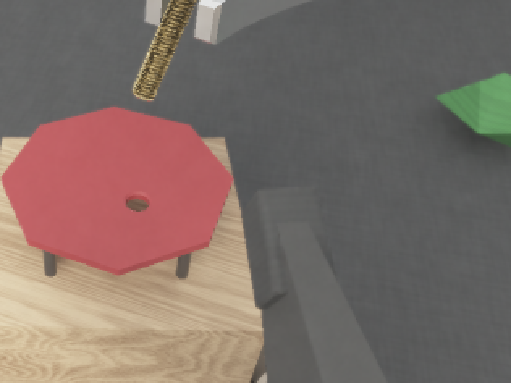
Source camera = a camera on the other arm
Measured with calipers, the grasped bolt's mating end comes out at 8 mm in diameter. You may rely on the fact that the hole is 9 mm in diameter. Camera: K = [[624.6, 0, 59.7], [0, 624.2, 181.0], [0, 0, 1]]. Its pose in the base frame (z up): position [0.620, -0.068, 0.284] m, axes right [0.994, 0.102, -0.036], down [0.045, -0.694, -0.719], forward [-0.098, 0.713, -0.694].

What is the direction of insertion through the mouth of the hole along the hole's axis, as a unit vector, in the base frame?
[0.00, 0.00, -1.00]
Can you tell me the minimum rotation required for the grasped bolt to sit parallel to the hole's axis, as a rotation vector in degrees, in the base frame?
[12, -18, 0]
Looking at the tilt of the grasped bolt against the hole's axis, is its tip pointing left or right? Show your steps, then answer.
Tip at (142, 94)
30 mm back along its center line: (180, 7)
If it were straight, that would be at (148, 10)
The difference has a component of 31.7 px right
At about 3.45 px/mm, that's 31.7 / 3.45 = 9.2 mm
Its back end leans asin(9.2 / 30) = 18° that way, so its tip points left
=> left
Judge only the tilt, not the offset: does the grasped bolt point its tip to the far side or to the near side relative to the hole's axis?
near side
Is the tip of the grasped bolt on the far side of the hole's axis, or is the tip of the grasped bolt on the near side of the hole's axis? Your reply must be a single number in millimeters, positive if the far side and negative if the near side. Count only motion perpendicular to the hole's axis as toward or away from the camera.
-1.8
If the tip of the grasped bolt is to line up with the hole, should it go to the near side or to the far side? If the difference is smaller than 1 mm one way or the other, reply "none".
far side
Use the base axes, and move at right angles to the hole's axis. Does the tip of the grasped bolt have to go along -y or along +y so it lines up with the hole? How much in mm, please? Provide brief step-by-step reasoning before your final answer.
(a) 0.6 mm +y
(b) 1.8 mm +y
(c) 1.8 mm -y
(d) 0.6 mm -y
Move right ≈ 0.8 mm, along [1.00, -0.04, 0.00]
Move to the far side ≈ 1.8 mm, along [0.04, 1.00, 0.00]
y: 0.8 × -0.04 + 1.8 × 1.0 = 1.8 mm
=> b
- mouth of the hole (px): (137, 201)
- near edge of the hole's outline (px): (137, 209)
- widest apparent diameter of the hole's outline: 24 px
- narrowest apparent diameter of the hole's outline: 17 px
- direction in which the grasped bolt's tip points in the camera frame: [-0.30, 0.79, 0.53]
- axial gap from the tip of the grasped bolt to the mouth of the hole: 51.0 mm
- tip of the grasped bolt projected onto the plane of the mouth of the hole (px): (135, 204)
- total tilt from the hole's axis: 22 deg
